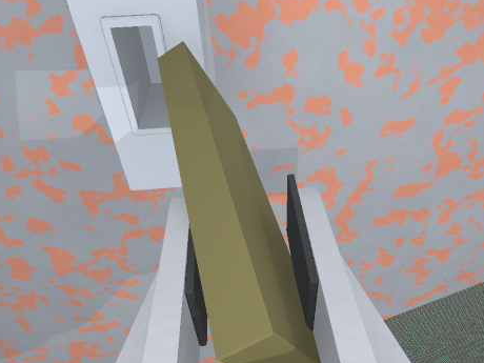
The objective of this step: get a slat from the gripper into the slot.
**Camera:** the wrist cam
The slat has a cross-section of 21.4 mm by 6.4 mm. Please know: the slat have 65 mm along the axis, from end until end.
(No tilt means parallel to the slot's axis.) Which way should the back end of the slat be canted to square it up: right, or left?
It should be canted left.

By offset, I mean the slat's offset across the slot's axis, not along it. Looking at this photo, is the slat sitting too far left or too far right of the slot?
It's sitting too far right.

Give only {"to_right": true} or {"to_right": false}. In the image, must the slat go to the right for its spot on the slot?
{"to_right": false}

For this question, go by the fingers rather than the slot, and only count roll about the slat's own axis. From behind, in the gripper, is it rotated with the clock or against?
against

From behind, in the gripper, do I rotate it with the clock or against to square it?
with

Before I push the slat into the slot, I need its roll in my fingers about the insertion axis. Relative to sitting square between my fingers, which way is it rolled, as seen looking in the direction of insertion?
Counterclockwise

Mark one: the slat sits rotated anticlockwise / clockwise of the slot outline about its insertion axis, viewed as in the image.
anticlockwise

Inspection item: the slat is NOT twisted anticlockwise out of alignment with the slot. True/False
False

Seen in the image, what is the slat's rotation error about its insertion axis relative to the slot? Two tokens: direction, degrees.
anticlockwise 26
